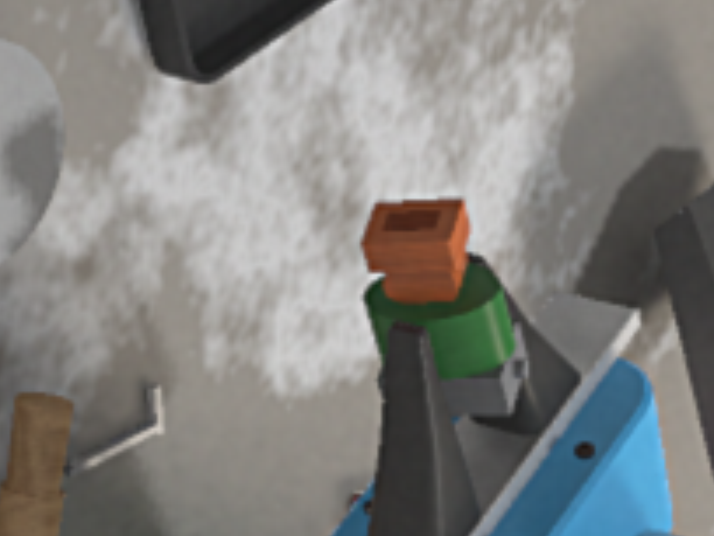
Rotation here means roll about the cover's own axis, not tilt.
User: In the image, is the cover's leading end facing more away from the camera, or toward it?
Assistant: Toward
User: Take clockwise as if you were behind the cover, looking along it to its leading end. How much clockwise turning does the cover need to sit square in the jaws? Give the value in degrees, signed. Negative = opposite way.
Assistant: -18
